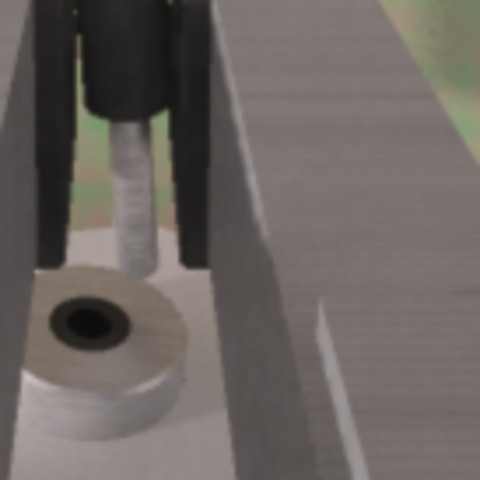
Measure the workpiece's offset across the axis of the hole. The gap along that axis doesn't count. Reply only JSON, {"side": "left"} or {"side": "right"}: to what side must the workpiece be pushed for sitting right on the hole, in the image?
{"side": "left"}

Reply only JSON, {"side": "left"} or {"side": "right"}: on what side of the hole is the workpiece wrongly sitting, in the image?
{"side": "right"}

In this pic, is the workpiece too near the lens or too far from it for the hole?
Too far

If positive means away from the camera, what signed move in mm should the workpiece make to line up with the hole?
-4.0 mm

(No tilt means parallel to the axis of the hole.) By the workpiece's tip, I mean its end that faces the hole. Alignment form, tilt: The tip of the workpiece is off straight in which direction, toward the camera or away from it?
The tip is off straight by 2° away from the camera.

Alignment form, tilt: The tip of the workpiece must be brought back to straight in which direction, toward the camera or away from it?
The tip must be brought back 2° toward the camera.

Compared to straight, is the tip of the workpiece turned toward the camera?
No

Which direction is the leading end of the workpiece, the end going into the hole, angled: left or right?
right
